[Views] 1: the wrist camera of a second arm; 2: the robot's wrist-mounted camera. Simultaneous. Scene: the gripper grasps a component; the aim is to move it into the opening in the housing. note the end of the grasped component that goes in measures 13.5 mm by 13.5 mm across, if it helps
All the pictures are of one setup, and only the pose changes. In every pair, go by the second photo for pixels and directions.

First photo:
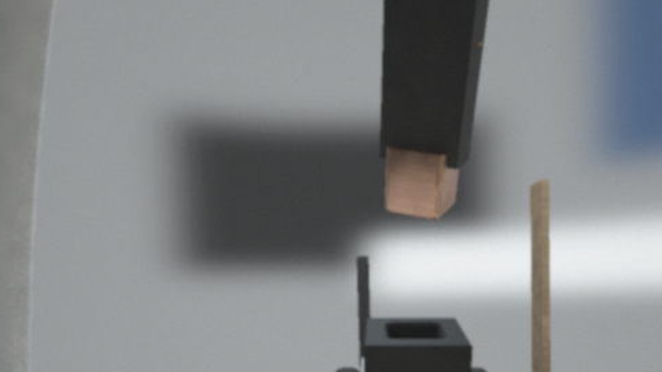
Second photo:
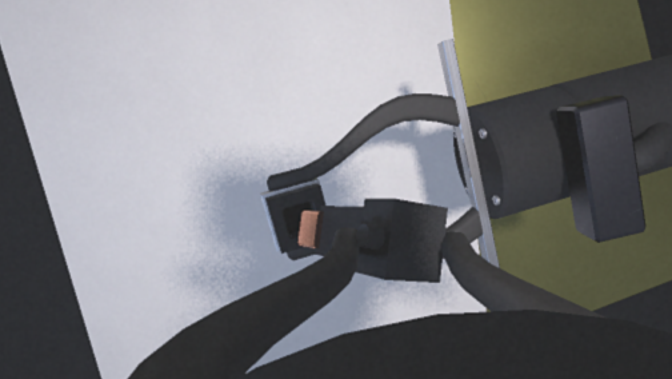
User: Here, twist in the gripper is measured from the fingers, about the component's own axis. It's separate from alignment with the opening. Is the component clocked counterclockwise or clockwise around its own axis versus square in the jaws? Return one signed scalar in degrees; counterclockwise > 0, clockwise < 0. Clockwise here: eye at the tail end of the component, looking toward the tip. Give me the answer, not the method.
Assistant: -6
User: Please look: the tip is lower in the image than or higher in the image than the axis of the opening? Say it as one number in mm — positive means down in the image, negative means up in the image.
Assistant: -1.1
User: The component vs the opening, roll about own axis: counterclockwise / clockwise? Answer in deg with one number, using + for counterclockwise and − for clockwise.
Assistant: -25
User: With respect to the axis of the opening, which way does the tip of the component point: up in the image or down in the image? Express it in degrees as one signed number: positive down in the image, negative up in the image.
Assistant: 6

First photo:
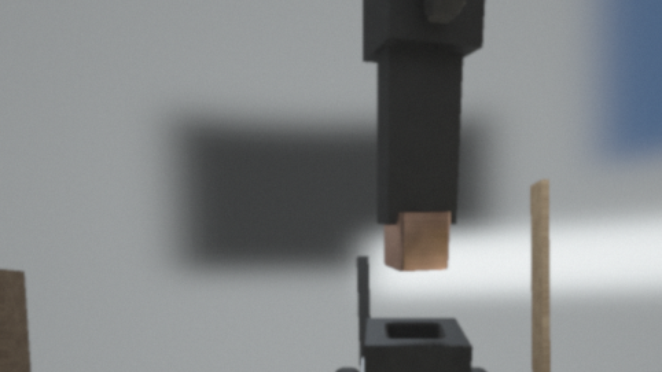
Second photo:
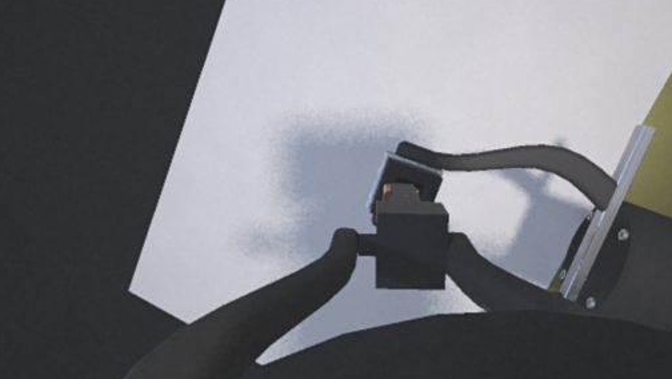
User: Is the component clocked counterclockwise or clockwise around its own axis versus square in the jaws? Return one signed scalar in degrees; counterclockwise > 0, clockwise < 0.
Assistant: 1
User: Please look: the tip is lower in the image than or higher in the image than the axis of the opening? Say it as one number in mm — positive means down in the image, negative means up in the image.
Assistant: -1.8
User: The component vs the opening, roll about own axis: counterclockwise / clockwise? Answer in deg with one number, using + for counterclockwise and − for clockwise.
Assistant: 18
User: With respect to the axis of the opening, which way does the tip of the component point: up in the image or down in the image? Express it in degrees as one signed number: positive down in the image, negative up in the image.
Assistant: 0
